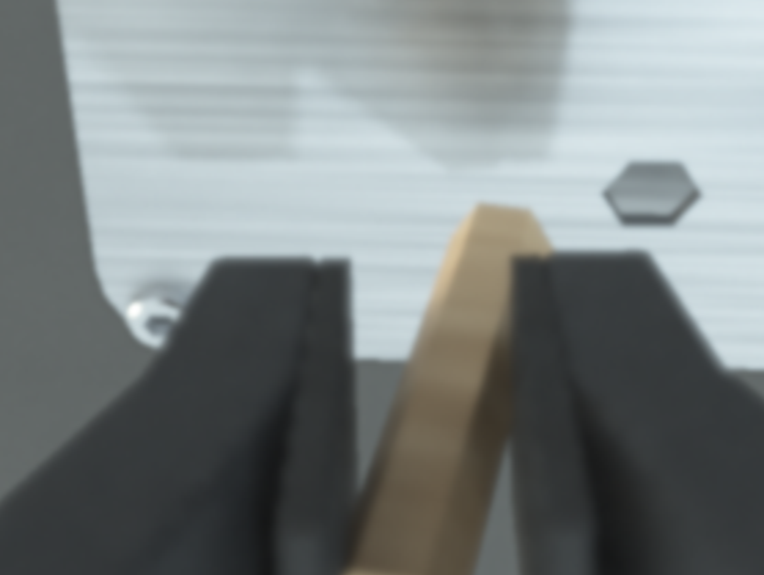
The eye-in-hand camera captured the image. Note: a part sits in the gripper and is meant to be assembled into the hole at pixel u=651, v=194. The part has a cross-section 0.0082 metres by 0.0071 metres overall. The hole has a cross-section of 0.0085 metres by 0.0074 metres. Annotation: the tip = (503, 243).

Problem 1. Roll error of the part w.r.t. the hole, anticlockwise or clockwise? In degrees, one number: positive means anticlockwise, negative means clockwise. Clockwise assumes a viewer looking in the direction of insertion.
2
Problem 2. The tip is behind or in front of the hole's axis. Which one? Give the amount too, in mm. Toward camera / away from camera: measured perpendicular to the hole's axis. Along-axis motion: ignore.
in front, 5 mm
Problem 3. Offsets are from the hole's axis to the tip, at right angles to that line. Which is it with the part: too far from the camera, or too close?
Too close to the camera, 5 mm.
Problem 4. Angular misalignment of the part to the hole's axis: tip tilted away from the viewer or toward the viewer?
away
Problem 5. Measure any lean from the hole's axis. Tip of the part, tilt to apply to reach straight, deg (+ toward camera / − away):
10°
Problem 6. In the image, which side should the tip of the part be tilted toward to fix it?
Left
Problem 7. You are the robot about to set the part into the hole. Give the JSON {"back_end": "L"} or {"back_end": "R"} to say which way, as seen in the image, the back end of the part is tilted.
{"back_end": "L"}
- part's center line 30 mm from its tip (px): (418, 521)
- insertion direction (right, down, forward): [0.02, -0.60, 0.80]
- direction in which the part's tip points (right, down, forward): [0.22, -0.46, 0.86]
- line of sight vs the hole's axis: 43 deg
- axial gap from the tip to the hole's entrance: 10 mm
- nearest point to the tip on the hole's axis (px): (663, 276)
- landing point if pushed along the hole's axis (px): (500, 161)
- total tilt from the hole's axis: 15 deg
